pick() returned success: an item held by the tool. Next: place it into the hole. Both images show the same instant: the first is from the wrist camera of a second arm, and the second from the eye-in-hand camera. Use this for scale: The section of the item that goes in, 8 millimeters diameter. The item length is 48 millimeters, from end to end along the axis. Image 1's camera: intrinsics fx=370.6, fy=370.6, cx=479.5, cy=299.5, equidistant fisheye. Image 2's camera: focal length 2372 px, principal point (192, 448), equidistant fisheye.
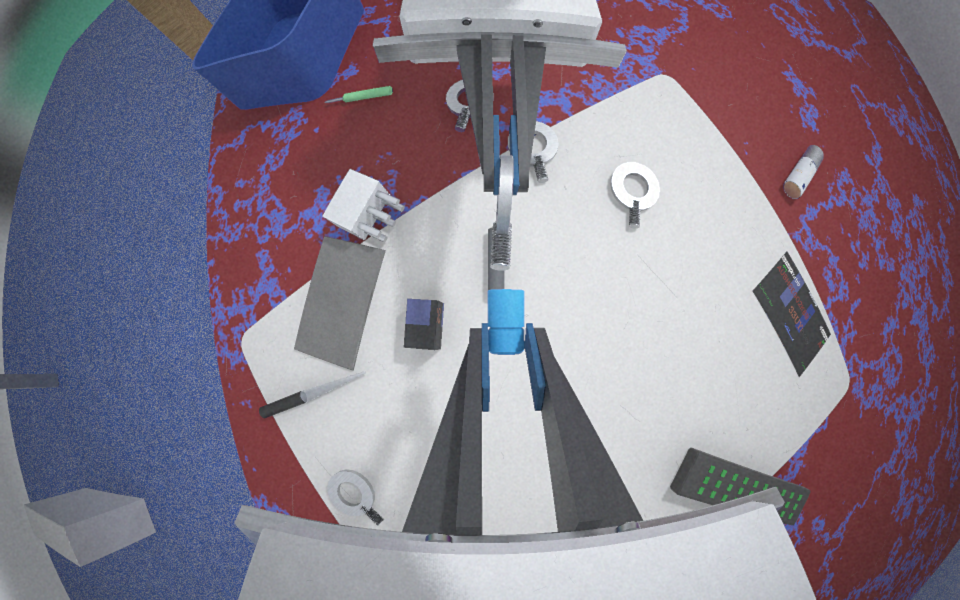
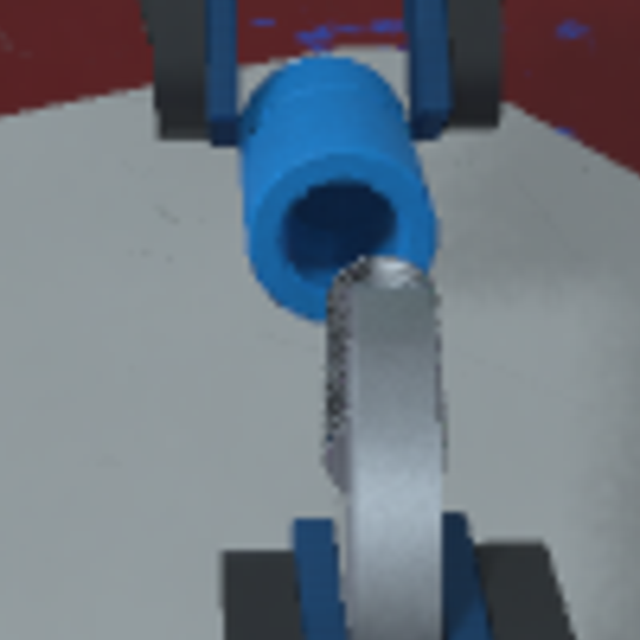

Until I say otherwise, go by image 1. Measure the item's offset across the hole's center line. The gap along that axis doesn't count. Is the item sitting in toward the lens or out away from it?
out
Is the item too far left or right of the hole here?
left
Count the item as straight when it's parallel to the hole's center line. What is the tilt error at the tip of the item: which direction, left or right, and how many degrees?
Left, 3.1°
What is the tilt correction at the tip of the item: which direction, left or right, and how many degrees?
Right, 3.1°
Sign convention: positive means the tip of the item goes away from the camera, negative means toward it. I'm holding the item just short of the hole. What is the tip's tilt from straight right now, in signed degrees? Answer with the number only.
-11.4
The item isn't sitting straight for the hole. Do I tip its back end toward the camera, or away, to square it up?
Toward
